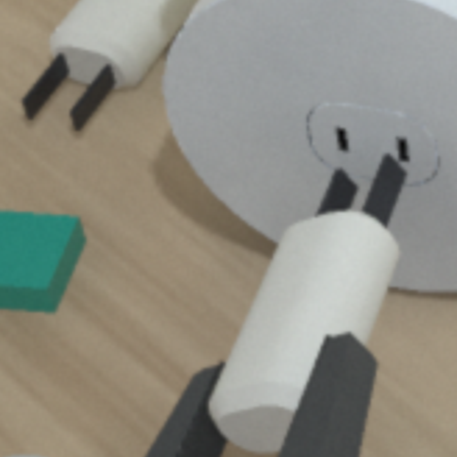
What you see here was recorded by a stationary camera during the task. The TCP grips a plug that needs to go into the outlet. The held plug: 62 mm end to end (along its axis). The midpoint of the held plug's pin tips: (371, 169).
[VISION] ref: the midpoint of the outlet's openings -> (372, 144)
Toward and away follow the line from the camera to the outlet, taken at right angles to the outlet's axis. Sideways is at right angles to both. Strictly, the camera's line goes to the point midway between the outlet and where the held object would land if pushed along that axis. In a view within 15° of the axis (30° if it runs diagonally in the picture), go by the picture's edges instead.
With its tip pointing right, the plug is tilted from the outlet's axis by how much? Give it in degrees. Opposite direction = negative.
-1
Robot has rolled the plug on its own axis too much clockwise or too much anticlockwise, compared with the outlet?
anticlockwise
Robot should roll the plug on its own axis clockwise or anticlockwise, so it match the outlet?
clockwise
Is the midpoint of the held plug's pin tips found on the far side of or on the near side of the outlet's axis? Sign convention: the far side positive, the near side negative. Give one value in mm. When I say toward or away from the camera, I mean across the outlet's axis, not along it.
5.7
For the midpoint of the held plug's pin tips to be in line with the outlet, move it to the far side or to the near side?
near side
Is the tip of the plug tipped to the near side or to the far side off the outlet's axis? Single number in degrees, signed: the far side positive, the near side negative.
1
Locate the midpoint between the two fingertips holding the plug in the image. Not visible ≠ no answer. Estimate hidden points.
(287, 360)
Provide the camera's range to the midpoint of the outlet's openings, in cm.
34.3 cm
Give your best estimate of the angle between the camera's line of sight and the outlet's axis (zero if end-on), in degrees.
51
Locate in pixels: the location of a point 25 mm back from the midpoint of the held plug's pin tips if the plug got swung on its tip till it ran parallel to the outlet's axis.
(329, 265)
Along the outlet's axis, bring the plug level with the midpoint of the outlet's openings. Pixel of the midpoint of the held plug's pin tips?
(374, 164)
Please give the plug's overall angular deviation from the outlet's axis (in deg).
2
